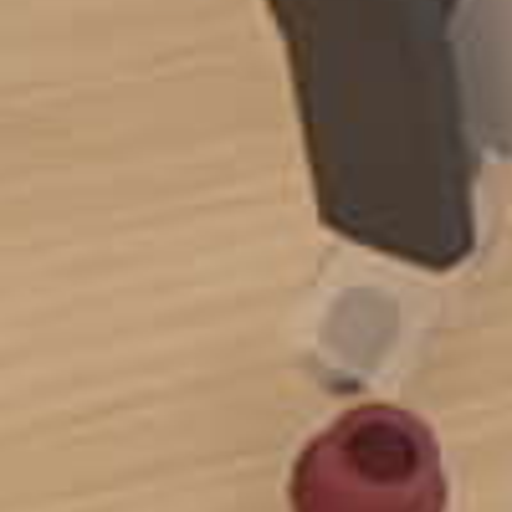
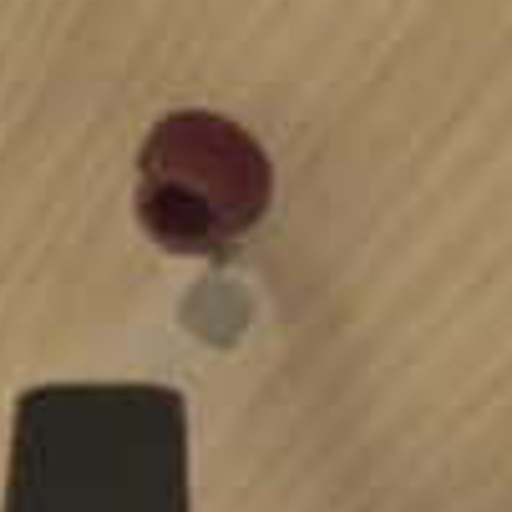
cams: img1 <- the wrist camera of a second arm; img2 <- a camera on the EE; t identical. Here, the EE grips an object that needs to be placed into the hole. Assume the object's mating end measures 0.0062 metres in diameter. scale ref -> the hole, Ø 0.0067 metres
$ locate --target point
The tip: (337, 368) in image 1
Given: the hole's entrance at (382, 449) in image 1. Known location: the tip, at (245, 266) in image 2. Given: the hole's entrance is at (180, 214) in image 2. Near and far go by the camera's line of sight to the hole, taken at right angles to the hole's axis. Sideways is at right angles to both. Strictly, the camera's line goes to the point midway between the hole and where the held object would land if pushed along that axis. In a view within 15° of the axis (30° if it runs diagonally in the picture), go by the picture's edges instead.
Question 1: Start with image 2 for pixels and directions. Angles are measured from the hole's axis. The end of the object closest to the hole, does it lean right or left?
It leans right.

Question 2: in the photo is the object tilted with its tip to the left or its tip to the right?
right

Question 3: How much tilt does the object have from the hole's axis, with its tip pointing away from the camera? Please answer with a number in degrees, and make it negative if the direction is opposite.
-7

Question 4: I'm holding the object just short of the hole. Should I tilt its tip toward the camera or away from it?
Away from the camera.
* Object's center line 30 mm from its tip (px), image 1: (469, 142)
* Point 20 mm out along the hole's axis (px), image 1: (433, 306)
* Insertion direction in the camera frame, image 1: [-0.01, 0.49, 0.87]
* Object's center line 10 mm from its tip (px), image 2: (197, 339)
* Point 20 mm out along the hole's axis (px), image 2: (98, 352)
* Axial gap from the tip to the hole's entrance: 2 mm
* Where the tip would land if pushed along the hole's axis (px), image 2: (253, 251)
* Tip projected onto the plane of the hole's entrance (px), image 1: (332, 384)

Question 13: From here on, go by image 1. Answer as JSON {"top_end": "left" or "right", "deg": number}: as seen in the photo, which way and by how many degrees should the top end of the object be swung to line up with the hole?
{"top_end": "left", "deg": 9}

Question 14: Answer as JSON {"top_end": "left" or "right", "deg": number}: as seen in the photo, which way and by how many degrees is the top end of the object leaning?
{"top_end": "right", "deg": 9}
